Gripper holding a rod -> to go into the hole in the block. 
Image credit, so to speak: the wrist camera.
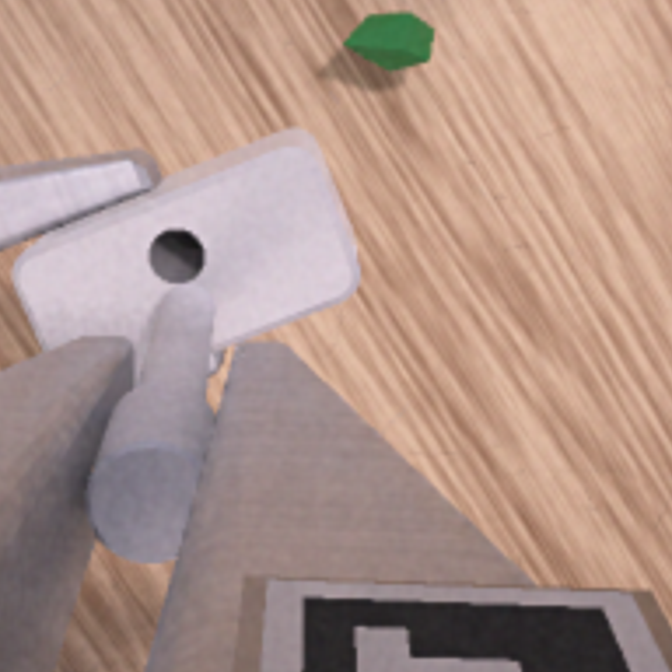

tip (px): x=187, y=309
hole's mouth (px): x=176, y=256
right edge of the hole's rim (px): x=205, y=256
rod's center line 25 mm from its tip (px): x=176, y=364
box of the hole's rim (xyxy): [148, 228, 205, 284]
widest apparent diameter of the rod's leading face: 55 px
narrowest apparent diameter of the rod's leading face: 53 px
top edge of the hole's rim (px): x=176, y=228
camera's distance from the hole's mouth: 16.2 cm
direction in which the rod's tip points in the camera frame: [-0.05, -0.13, 0.99]
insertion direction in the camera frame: [0.01, -0.13, 0.99]
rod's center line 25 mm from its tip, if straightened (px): x=163, y=365
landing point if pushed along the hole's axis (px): x=190, y=302

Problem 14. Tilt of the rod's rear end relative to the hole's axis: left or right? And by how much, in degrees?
3.3° right

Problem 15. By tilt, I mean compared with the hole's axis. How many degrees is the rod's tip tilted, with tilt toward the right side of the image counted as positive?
-3.3°

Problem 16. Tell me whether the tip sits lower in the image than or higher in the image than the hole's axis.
lower

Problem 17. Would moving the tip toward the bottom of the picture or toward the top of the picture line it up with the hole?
up
